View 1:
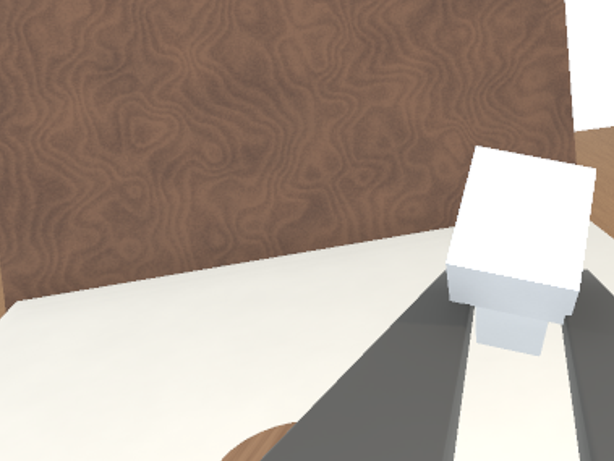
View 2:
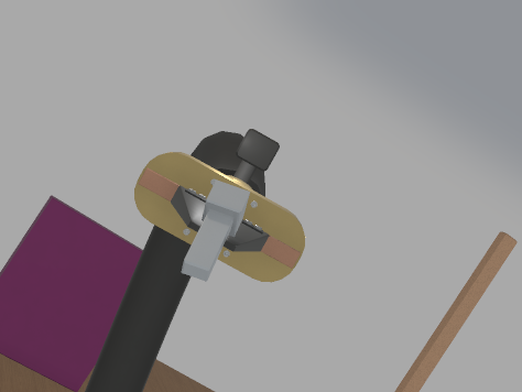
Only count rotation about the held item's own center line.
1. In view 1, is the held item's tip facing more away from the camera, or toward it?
Away

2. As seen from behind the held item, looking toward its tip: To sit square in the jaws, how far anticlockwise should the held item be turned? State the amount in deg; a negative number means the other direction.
11

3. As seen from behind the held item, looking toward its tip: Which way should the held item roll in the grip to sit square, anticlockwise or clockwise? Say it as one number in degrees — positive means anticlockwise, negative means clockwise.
11

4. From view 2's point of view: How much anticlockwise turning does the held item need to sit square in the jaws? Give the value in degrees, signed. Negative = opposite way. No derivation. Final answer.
-11

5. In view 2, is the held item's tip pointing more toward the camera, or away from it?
Toward

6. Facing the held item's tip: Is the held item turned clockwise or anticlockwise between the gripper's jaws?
Anticlockwise
